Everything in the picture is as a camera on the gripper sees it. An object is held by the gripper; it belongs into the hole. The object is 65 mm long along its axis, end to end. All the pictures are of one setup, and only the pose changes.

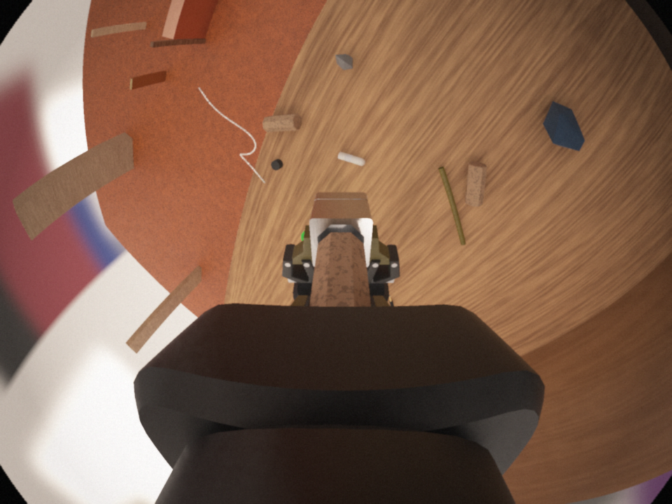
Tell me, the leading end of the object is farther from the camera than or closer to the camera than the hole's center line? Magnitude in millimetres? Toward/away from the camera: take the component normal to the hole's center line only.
0 mm
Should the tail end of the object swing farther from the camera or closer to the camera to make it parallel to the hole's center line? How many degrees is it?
0°
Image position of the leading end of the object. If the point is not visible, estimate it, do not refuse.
[340, 250]
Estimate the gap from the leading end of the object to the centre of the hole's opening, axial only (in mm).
6

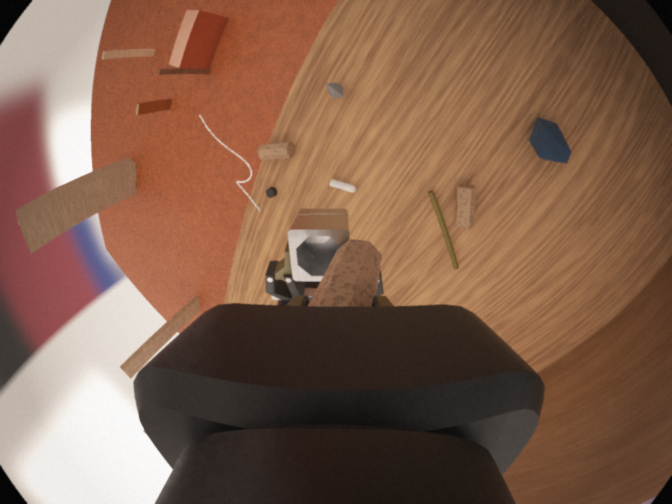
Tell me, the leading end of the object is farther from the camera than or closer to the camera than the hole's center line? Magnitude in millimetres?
1 mm closer
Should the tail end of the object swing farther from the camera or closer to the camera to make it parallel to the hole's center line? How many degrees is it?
1° closer
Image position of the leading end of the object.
[359, 259]
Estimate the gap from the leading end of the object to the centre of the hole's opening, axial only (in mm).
3

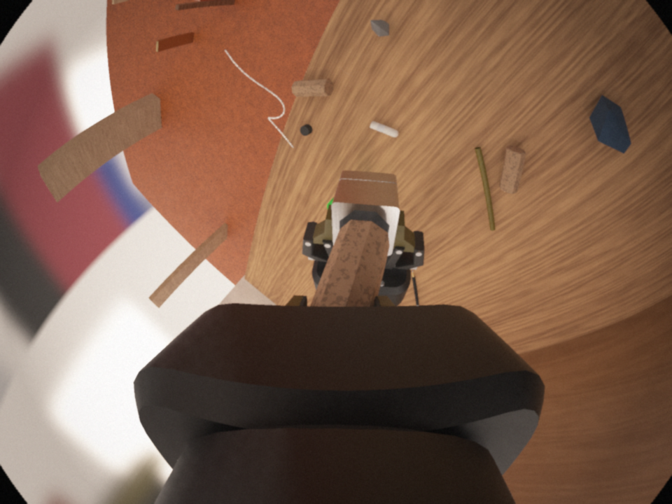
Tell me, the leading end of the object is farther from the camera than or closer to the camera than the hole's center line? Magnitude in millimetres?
3 mm closer
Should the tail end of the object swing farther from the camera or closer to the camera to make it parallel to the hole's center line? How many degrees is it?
10° closer
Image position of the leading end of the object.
[365, 236]
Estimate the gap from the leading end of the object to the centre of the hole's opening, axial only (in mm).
8

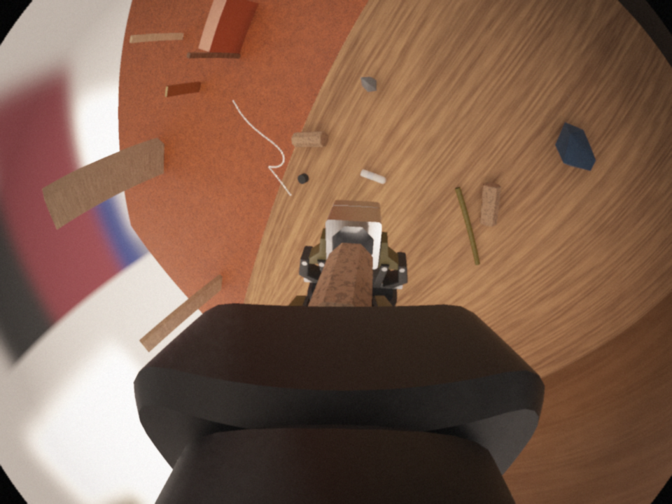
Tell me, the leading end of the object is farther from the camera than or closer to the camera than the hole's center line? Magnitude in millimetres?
0 mm
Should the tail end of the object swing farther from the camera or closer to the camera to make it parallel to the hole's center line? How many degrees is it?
7° farther
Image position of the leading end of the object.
[350, 262]
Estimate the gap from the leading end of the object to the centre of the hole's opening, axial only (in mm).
22

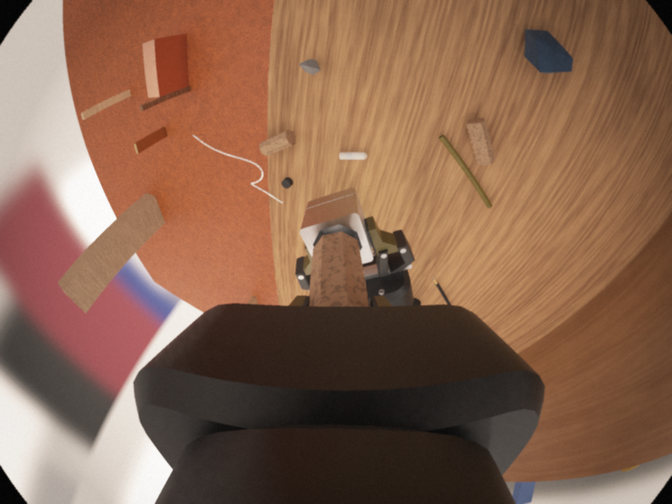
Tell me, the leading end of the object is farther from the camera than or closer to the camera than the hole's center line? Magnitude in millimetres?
0 mm
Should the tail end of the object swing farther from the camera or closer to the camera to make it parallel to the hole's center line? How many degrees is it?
1° farther
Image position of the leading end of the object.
[337, 251]
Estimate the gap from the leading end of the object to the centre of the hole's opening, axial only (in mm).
6

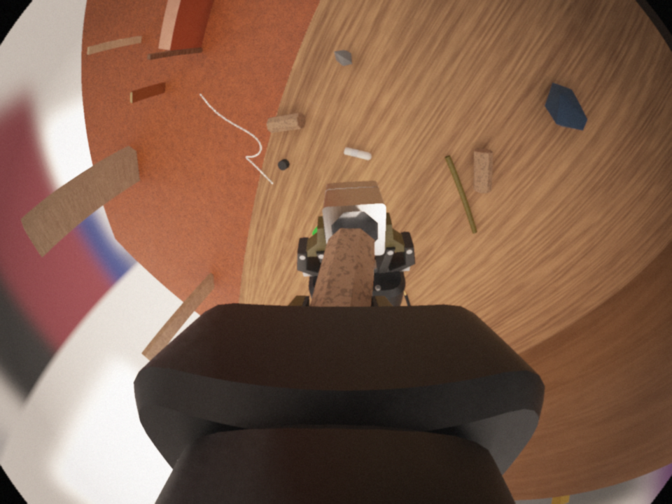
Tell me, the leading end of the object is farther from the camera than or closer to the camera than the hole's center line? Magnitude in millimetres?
3 mm farther
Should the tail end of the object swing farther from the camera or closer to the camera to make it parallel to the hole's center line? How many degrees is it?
5° closer
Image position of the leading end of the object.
[352, 245]
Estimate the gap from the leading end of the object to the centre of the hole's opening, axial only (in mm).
11

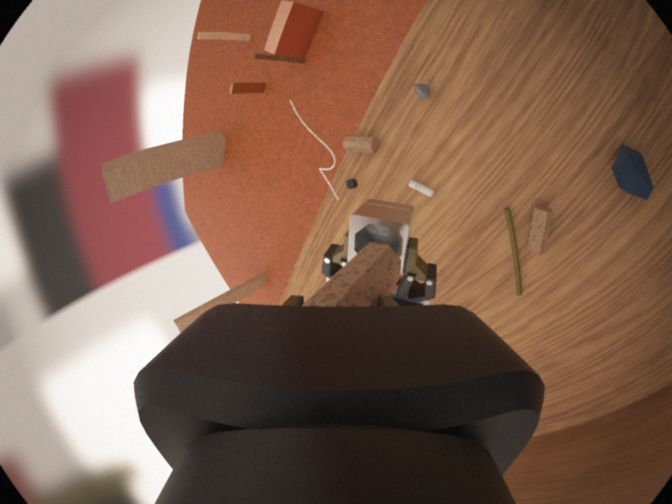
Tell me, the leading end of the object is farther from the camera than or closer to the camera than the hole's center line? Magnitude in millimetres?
3 mm farther
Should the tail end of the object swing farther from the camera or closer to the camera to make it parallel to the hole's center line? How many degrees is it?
3° closer
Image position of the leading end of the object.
[380, 263]
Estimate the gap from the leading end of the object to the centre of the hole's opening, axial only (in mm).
12

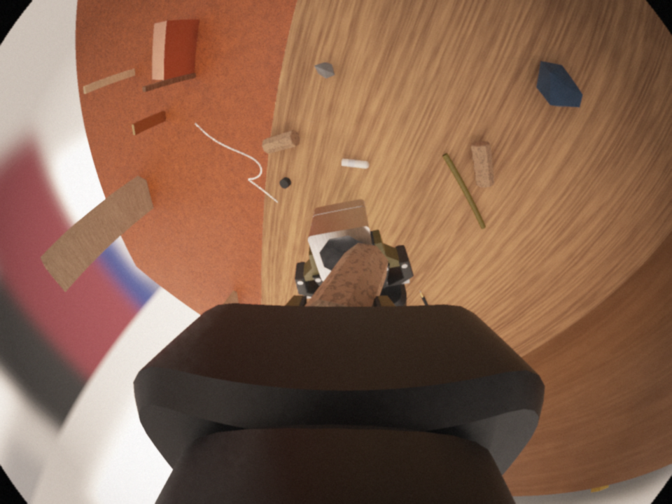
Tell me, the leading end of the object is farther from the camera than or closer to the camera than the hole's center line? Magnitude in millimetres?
3 mm farther
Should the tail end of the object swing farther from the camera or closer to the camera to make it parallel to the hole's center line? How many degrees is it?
12° farther
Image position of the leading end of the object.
[365, 263]
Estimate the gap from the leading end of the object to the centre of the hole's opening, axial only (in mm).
5
